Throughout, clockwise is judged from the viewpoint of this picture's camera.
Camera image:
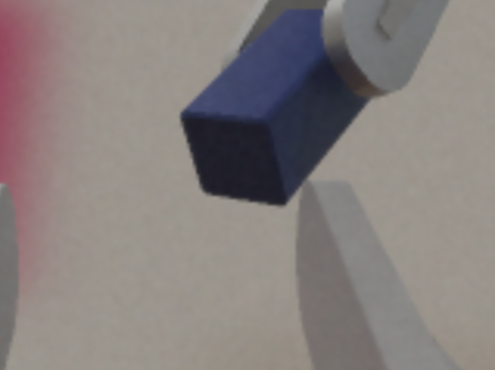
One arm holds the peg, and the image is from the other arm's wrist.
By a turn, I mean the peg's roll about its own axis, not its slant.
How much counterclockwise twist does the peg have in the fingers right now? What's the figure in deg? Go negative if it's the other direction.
-24
